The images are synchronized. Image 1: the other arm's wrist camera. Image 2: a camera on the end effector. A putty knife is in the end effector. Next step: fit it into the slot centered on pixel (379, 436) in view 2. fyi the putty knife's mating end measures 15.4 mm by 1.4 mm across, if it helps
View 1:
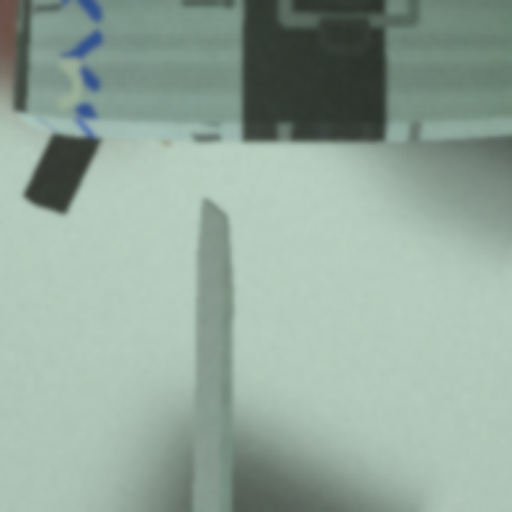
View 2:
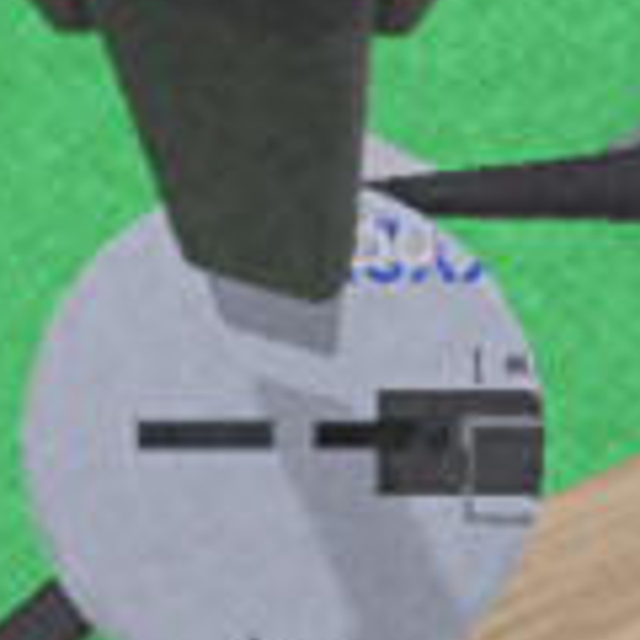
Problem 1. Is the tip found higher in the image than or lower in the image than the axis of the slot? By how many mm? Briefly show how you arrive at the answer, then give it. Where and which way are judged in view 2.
Tip at x=281, y=340, slot at x=379, y=436
Gap along the axis ≈ 10.8 mm
Pushed straight in, it lands at x=280, y=352
Its miss has a component of 83.4 px up in the image
Scale that way ≈ 7.66 px/mm
Offset = 83.4 / 7.66 = 10.9 mm
Answer: higher, 10.9 mm

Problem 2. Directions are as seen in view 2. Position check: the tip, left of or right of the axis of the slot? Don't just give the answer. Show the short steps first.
Tip at x=281, y=340, slot at x=379, y=436
Gap along the axis ≈ 10.8 mm
Pushed straight in, it lands at x=280, y=352
Its miss has a component of 98.0 px left
Scale that way ≈ 7.56 px/mm
Offset = 98.0 / 7.56 = 13.0 mm
Answer: left

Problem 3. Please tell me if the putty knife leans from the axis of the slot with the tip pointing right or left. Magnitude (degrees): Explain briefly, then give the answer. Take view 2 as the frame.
Tip at x=281, y=340
50 mm back along its center line: x=270, y=267
If it were straight, that would be at x=286, y=266
The difference has a component of 15.5 px left
At about 9.66 px/mm, that's 15.5 / 9.66 = 1.6 mm
Its back end leans asin(1.6 / 50) = 2° that way, so its tip points right
Answer: right, 2°

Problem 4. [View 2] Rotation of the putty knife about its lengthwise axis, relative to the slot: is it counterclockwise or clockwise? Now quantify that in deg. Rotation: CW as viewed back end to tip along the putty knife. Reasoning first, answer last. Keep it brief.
Across its tip, its midline runs from x=233, y=326 to x=329, y=354
Matched to the slot, that would run from x=231, y=340 to x=331, y=340
So it's rolled about 16° clockwise
Answer: clockwise, 16°
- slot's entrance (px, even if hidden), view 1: x=301, y=126
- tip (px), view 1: x=214, y=206
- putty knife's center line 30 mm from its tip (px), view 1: x=211, y=459
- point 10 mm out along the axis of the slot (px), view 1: x=301, y=217
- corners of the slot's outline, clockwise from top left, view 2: x=312, y=421, x=445, y=422, x=446, y=450, x=312, y=449
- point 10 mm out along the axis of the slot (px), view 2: x=383, y=427
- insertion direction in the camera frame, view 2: [0.00, 0.32, 0.95]
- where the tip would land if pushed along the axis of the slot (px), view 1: x=216, y=119
